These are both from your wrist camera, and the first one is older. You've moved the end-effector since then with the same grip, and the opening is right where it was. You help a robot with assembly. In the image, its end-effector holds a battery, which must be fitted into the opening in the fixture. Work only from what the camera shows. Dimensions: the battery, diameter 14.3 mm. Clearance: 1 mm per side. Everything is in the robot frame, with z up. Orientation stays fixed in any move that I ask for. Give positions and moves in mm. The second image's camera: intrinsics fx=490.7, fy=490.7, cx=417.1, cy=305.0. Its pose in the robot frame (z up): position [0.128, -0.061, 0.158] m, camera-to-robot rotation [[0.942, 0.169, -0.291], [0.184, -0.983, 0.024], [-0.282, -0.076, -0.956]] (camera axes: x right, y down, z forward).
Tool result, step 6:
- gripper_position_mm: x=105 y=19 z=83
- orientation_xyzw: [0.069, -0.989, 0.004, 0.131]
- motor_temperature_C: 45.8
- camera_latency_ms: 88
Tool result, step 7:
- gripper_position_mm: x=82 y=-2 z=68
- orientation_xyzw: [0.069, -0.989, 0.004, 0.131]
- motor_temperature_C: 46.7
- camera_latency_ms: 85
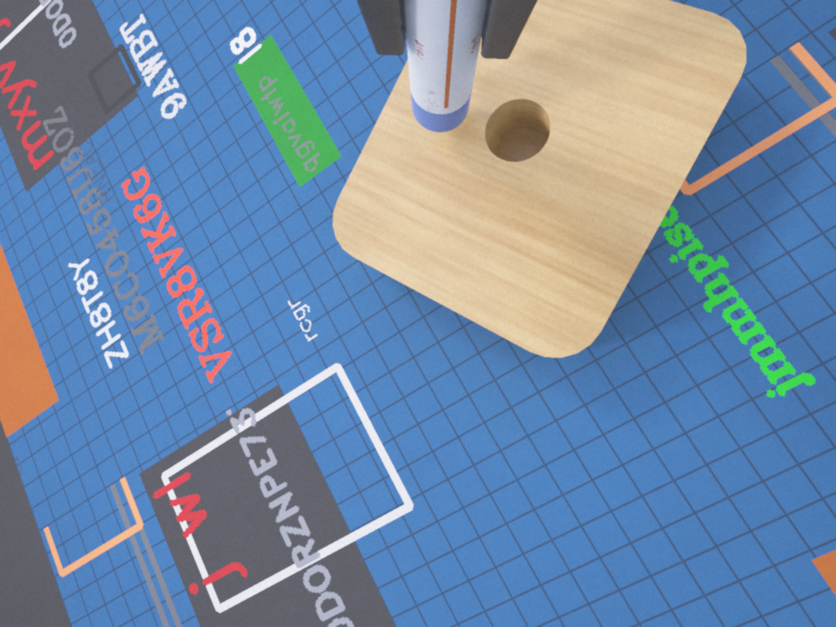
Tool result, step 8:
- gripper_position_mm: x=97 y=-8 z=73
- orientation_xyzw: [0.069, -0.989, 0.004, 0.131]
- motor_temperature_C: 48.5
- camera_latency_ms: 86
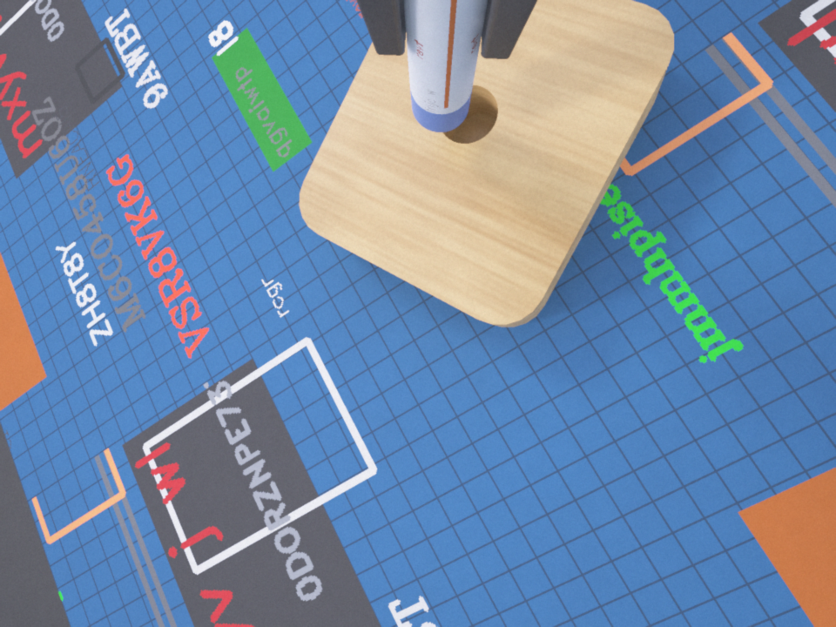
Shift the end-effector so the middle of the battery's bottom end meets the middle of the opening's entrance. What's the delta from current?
x=4 y=3 z=-12
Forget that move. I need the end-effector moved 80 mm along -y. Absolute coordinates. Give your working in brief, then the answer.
Now at x=97 y=-8 z=73
Move by x=0 y=-80 z=0
x: 97 + 0 = 97
y: -8 - 80 = -88
z: 73 + 0 = 73
Answer: x=97 y=-88 z=73
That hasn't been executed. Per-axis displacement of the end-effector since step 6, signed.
x=-8 y=-27 z=-10
